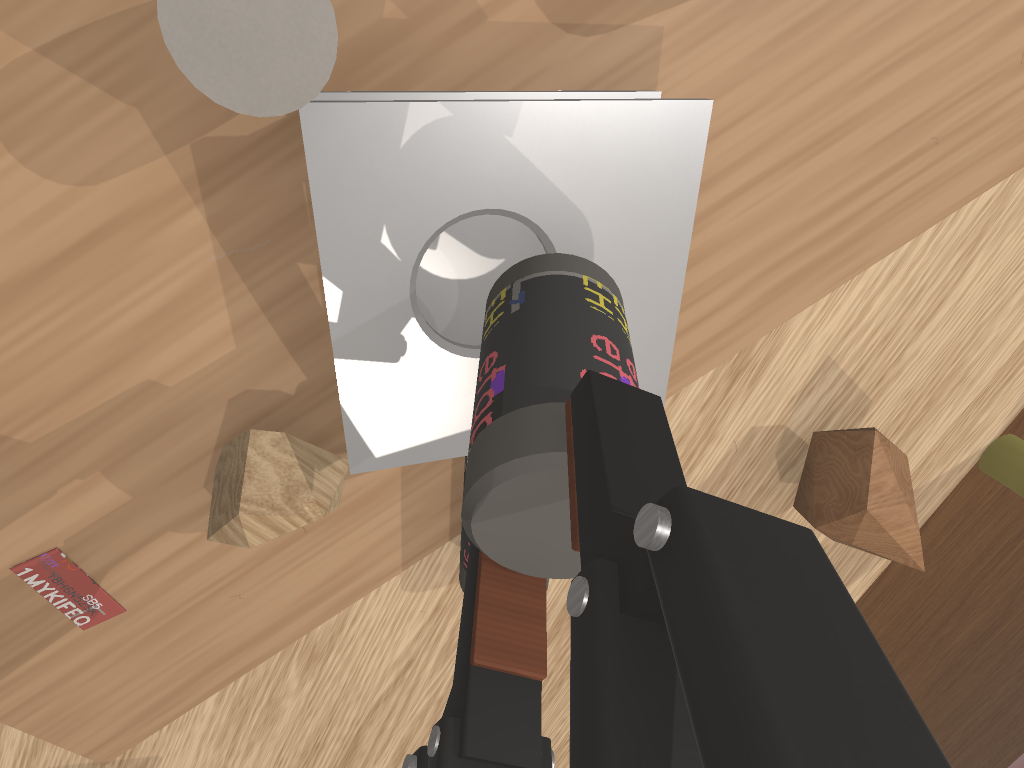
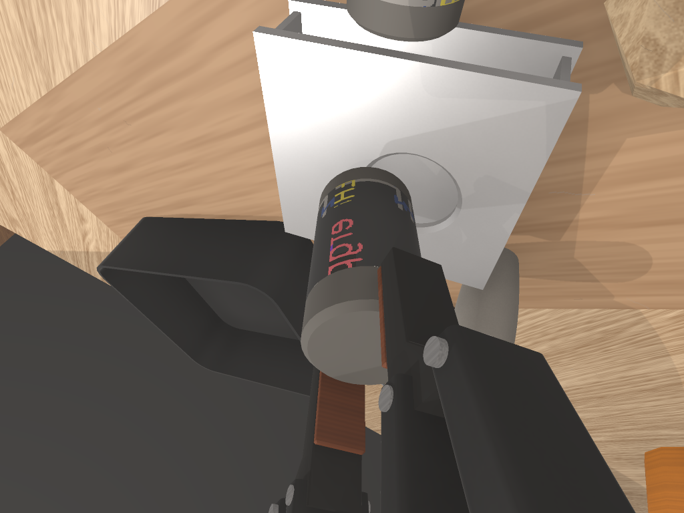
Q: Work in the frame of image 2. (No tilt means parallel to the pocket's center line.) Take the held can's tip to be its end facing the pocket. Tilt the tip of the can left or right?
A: Right
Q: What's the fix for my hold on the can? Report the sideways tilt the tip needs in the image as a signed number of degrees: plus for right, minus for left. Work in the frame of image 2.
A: 15°
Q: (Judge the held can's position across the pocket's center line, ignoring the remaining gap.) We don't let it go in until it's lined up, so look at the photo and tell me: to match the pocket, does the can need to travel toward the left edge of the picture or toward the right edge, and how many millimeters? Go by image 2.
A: Toward the right edge, 14.9 mm
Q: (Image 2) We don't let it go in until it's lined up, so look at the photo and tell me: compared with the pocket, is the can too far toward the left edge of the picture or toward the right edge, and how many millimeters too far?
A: Toward the left edge, 14.9 mm
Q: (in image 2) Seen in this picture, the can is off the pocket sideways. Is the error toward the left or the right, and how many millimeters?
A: Toward the left, 14.9 mm
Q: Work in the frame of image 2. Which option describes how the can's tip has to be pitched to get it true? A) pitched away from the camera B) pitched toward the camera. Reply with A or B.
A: B
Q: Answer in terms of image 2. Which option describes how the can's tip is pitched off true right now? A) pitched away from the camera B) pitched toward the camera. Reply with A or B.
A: A
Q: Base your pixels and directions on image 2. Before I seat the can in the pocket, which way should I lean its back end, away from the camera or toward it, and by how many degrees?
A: Away from the camera, by 15 degrees.
